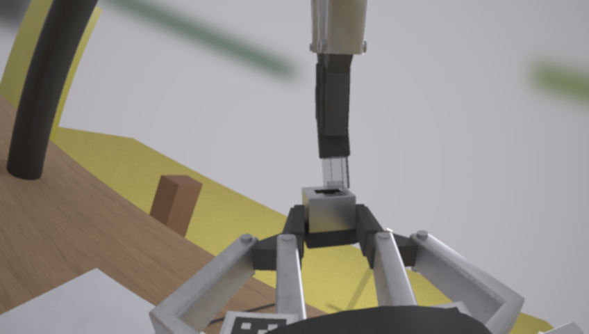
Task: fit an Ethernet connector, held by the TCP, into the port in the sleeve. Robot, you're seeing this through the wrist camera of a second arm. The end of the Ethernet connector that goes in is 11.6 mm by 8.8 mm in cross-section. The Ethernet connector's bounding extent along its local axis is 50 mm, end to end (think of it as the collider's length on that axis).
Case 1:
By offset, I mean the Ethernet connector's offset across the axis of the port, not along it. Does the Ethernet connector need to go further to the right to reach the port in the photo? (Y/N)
N
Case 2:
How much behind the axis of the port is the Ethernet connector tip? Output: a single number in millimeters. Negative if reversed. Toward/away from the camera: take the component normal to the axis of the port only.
-0.6
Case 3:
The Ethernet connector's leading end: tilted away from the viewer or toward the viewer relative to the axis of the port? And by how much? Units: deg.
Toward, 14 degrees
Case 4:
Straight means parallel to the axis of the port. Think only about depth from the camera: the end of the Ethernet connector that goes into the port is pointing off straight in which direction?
Toward the camera
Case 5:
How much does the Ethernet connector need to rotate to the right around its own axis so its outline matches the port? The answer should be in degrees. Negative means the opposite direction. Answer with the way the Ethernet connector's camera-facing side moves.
7
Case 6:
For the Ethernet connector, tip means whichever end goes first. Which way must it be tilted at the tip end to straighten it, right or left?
left
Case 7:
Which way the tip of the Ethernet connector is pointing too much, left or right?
It points too much to the right.
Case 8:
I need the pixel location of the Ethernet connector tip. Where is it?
(336, 189)
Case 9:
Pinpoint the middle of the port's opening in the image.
(327, 191)
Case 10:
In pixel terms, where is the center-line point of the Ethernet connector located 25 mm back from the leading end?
(333, 136)
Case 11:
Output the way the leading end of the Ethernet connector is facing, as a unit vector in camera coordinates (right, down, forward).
[0.05, 1.00, -0.08]
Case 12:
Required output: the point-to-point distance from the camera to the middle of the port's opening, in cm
14.1 cm
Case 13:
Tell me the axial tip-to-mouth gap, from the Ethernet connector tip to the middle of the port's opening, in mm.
1.1 mm
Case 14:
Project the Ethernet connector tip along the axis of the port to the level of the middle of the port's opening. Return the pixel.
(336, 191)
